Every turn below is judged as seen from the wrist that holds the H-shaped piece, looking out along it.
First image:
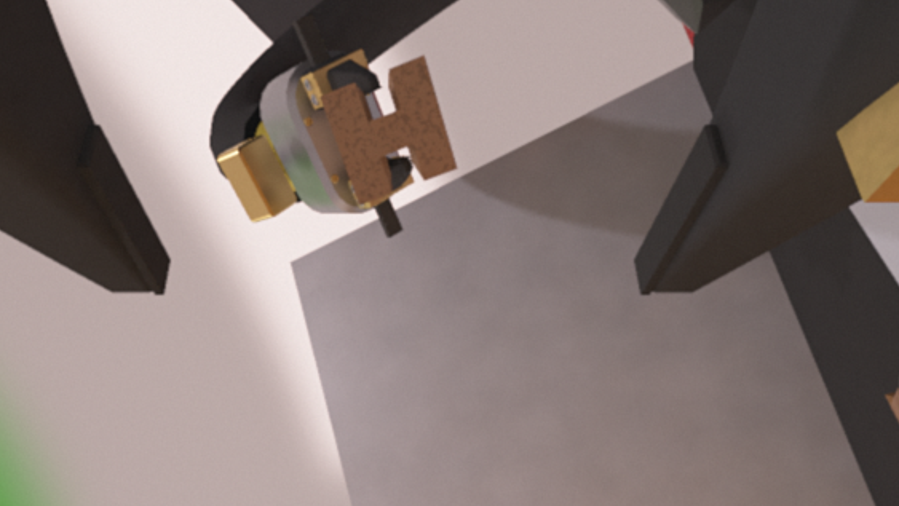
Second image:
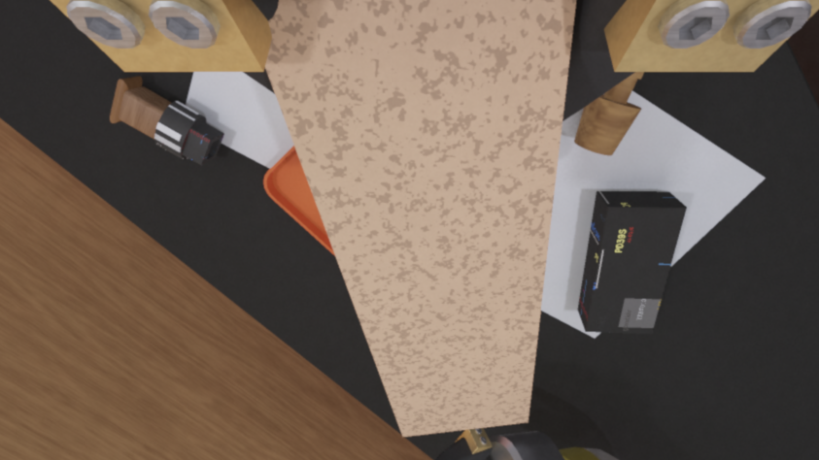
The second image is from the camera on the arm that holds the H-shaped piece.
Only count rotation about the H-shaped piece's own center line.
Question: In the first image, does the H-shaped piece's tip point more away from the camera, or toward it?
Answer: toward
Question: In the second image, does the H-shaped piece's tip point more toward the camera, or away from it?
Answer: away
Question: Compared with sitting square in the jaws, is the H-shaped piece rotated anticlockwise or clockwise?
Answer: anticlockwise
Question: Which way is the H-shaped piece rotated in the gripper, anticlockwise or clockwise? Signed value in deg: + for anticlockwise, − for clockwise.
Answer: +4
